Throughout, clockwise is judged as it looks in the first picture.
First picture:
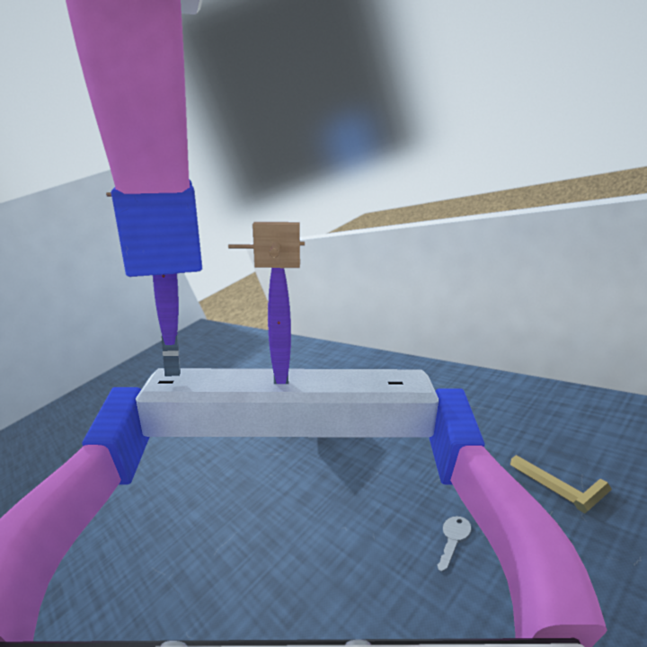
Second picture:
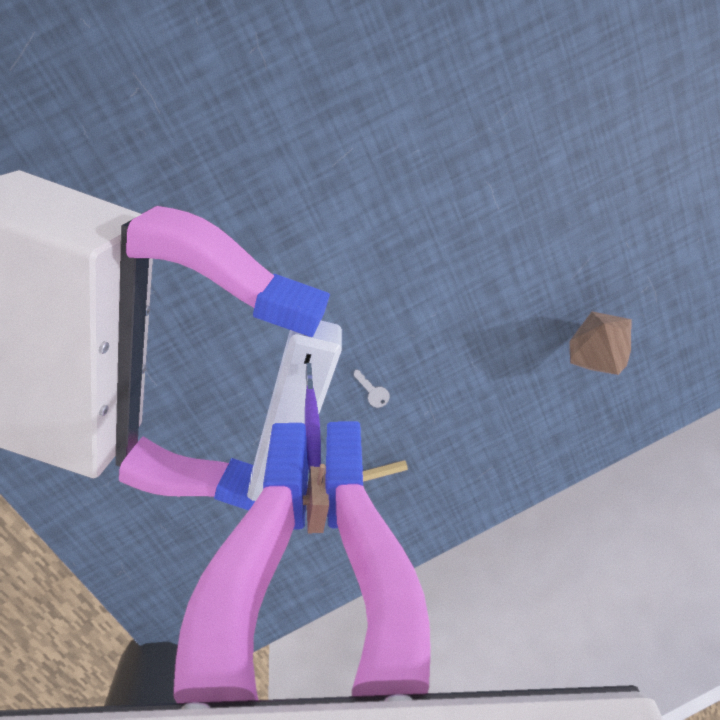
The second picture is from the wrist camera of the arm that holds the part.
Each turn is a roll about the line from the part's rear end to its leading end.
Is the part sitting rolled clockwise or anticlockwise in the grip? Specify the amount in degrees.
9 degrees clockwise
